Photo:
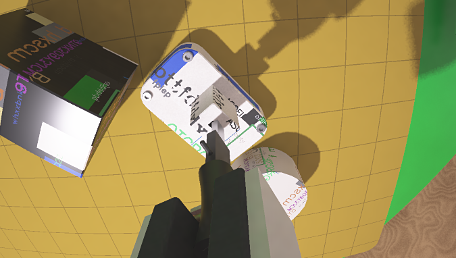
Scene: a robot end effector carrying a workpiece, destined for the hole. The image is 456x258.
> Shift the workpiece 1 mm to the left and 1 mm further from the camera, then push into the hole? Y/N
No. Turn the workpiece 13.1 degrees anticlockwise, as seen from its back end. Then make that move, and slide it straight in.
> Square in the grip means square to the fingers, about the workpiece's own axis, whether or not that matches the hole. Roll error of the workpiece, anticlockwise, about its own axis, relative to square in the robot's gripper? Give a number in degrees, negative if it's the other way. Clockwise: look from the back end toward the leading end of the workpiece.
0.0
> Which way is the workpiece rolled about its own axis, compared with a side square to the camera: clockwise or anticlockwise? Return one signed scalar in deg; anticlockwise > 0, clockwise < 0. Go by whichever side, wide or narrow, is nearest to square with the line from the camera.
+29.6
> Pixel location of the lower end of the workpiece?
(218, 125)
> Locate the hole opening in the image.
(215, 126)
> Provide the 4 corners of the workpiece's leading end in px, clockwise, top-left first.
(211, 122), (217, 119), (224, 129), (218, 132)
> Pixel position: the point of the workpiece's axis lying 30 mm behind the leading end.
(218, 164)
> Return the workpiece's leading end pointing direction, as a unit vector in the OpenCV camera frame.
[-0.05, -0.39, 0.92]
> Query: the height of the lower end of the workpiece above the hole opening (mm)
1 mm
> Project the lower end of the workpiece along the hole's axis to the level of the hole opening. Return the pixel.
(217, 125)
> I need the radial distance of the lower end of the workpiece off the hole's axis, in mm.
2 mm
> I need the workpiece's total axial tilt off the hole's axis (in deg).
2.0 degrees
